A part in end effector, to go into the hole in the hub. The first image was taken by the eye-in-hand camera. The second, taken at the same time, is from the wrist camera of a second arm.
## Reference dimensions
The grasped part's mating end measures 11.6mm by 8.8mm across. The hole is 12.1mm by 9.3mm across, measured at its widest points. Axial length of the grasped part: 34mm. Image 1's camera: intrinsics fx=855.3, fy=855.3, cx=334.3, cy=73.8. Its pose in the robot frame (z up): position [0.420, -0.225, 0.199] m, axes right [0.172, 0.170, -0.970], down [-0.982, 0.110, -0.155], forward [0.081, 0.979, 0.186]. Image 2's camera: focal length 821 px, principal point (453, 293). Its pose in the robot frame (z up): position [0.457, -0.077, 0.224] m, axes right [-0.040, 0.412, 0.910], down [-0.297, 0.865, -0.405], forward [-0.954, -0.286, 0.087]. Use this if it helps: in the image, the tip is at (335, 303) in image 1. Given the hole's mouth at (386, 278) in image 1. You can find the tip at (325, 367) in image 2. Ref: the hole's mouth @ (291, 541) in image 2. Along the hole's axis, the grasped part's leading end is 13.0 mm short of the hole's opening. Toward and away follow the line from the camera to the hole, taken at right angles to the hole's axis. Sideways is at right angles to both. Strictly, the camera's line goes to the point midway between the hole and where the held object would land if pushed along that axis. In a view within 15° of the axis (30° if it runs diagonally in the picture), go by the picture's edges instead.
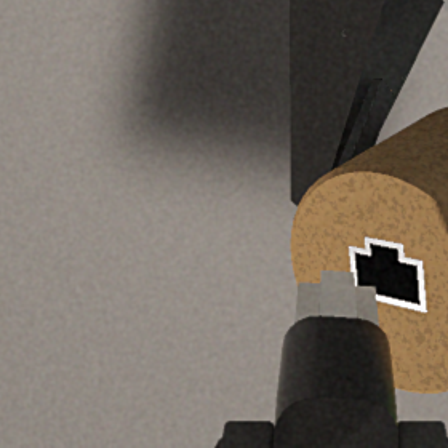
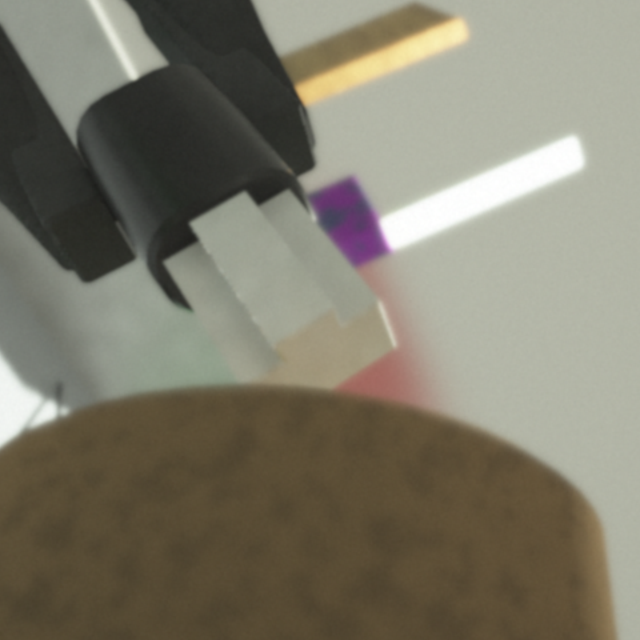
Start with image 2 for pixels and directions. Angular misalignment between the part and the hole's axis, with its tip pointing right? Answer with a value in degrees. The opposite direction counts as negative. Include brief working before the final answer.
Tip at (325, 367)
30 mm back along its center line: (171, 153)
If it were straight, that would be at (356, 120)
The difference has a component of 177.9 px left
At about 10.62 px/mm, that's 177.9 / 10.62 = 16.8 mm
Its tail end leans asin(16.8 / 30) = 34° that way, so its tip points right
=> 34

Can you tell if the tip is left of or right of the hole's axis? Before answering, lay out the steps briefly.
Tip at (325, 367), hole at (291, 541)
Gap along the axis ≈ 13.0 mm
Pushed straight in, it lands at (305, 530)
Its miss has a component of 12.6 px right
Scale that way ≈ 15.49 px/mm
Offset = 12.6 / 15.49 = 0.8 mm
=> Right

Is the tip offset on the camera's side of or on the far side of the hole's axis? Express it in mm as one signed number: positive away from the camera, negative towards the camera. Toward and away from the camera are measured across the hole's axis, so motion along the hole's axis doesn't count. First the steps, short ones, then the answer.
Image 2: tip at (325, 367), hole at (291, 541)
Image 1: tip at (335, 303), hole at (386, 278)
Let g be the gap along the axis, d the offset away from image 2's camera, and s the offset to the right in image 2
s ≈ 0.8 mm
In image 2 it looks 12.6 mm out along the axis: 0.92 g - 0.4 d = 12.6
In image 1 it looks -2.0 mm across the axis (down is positive): 0.85 d - 0.52 s = -2.0
Solving: g = 12.9 mm, d = -1.9 mm
=> -1.9

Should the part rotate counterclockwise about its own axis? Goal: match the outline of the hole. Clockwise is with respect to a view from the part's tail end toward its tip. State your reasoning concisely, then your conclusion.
Across its tip, its midline runs from (258, 411) to (390, 325)
Matched to the hole, that would run from (255, 404) to (391, 332)
So it's rolled about 9° clockwise
=> Yes
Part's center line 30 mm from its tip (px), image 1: (335, 428)
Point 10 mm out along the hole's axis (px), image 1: (353, 306)
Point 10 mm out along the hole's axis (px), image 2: (308, 413)
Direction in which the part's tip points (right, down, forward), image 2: [0.57, 0.63, -0.53]
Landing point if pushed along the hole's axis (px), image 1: (380, 267)

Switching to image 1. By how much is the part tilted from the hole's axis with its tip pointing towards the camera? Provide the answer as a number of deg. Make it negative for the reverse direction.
-27
